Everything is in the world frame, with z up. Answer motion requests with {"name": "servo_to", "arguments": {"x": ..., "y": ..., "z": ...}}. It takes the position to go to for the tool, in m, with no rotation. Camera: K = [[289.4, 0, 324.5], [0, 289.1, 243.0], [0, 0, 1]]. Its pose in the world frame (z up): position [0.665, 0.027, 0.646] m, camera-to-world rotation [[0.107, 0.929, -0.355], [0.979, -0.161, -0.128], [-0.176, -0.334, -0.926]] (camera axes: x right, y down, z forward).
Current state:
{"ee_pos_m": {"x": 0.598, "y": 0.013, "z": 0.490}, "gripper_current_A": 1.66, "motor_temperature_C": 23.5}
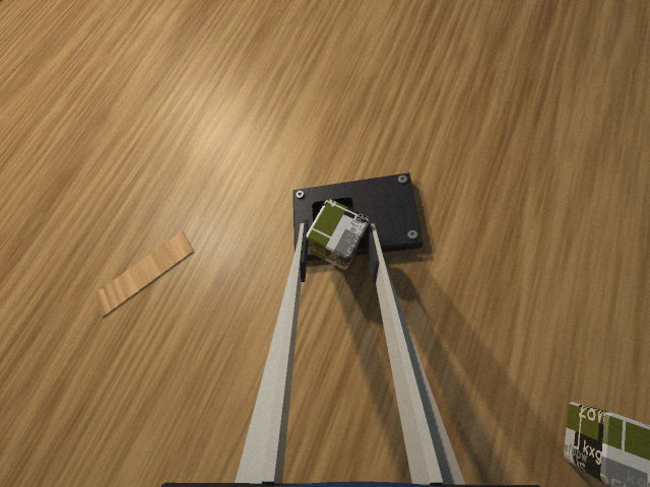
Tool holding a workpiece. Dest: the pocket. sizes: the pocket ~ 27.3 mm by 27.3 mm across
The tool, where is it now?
{"x": 0.598, "y": 0.013, "z": 0.490}
